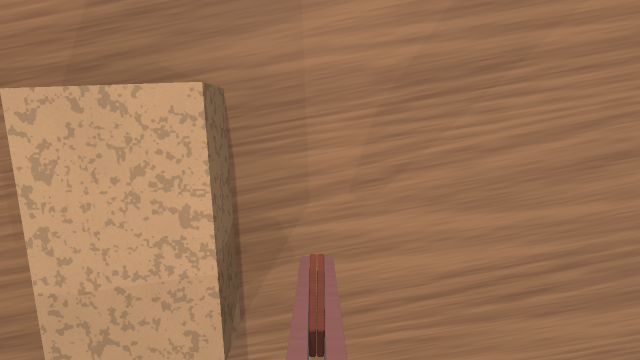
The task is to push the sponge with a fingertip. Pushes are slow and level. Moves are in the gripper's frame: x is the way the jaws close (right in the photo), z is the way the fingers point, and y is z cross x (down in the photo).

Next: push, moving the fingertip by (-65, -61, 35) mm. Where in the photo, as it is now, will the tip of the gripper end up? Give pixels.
(112, 58)

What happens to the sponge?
It slides, and turns counterclockwise by about 30° (seen from above).

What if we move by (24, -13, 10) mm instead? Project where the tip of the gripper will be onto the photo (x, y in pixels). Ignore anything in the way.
(385, 223)
